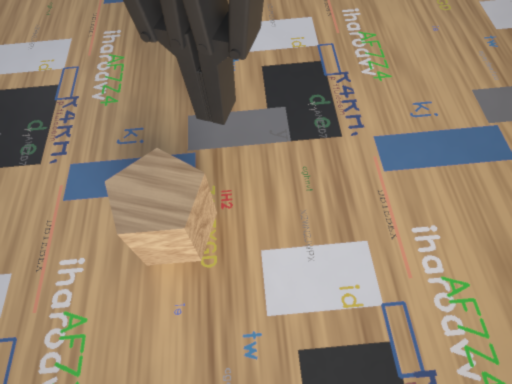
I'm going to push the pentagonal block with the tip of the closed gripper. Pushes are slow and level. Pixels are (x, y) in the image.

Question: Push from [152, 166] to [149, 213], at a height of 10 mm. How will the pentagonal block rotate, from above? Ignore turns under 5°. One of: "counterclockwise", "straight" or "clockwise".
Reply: counterclockwise
